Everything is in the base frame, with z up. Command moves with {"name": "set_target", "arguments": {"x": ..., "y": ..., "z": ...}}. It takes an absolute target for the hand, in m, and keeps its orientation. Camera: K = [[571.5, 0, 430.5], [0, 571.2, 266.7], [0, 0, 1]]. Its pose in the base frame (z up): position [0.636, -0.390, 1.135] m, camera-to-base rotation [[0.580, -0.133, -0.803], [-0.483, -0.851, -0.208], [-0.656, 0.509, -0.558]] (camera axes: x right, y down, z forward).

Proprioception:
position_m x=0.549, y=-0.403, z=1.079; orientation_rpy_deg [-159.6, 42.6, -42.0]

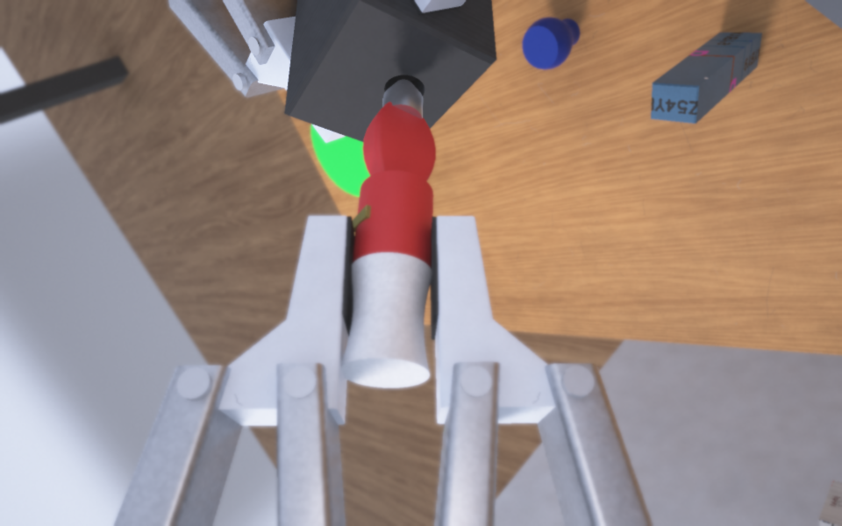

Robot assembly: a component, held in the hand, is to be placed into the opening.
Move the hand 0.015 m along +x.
{"name": "set_target", "arguments": {"x": 0.564, "y": -0.403, "z": 1.079}}

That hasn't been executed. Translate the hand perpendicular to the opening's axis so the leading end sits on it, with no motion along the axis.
{"name": "set_target", "arguments": {"x": 0.546, "y": -0.405, "z": 1.078}}
